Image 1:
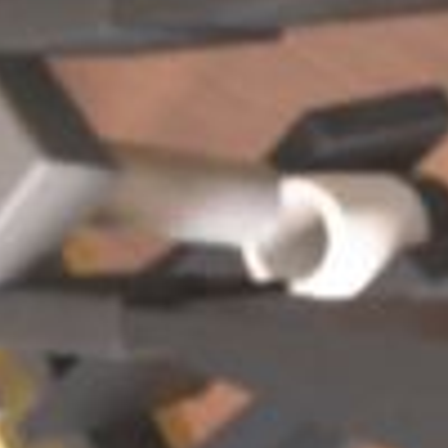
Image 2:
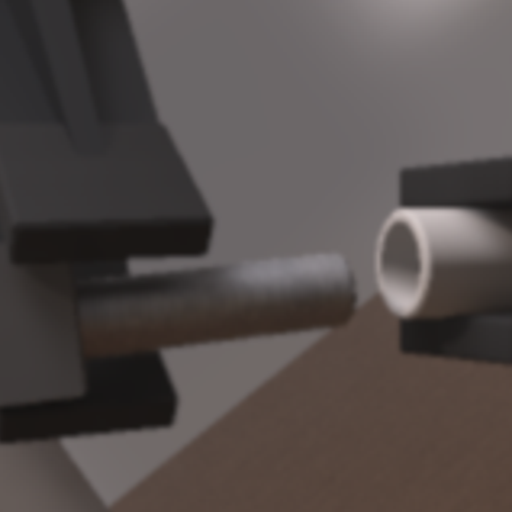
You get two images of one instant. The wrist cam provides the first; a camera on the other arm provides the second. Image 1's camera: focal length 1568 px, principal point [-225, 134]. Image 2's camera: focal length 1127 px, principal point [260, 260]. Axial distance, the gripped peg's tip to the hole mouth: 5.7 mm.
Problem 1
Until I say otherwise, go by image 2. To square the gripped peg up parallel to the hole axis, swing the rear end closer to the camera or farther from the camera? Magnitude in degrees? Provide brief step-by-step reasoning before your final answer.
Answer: Tip at [346, 289]
30 mm back along its center line: [84, 319]
If it were straight, that would be at [87, 299]
The difference has a component of 5.6 px farther from the camera
At about 1.96 px/mm, that's 5.6 / 1.96 = 2.9 mm
Its rear end leans asin(2.9 / 30) = 6° that way, so its tip points closer to the camera
Answer: Closer, 6 deg

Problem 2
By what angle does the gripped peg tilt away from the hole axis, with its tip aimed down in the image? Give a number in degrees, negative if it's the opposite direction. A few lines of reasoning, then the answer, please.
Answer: Tip at [346, 289]
30 mm back along its center line: [84, 319]
If it were straight, that would be at [87, 299]
The difference has a component of 20.1 px down in the image
At about 9.39 px/mm, that's 20.1 / 9.39 = 2.1 mm
Its rear end leans asin(2.1 / 30) = 4° that way, so its tip points up in the image
Answer: -4

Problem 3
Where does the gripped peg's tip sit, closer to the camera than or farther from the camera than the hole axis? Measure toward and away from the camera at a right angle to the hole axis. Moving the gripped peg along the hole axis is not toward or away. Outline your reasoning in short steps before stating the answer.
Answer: Image 2: tip at [346, 289], hole at [399, 264]
Image 1: tip at [255, 203], hole at [289, 237]
Let g be the gap along the axis, d the offset away from image 2's camera, and s the offset downward in image 2
s ≈ 2.6 mm
In image 2 it looks 6.2 mm out along the axis: 0.88 g + 0.47 d - 0.01 s = 6.2
In image 1 it looks 3.0 mm out along the axis: 0.62 g - 0.66 d + 0.44 s = 3.0
Solving: g = 5.7 mm, d = 2.6 mm
Answer: Farther
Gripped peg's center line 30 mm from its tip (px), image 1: [43, 175]
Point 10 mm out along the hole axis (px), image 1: [224, 241]
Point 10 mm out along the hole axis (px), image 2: [319, 266]
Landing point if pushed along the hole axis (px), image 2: [390, 287]
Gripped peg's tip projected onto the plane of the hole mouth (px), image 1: [291, 201]

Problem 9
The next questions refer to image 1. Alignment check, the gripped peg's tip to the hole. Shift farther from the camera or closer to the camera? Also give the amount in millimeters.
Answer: Farther, 0.6 mm

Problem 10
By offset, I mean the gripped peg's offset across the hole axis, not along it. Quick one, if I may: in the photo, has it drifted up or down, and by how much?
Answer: Up, 3.6 mm

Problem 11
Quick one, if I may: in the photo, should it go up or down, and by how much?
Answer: Down, 3.6 mm
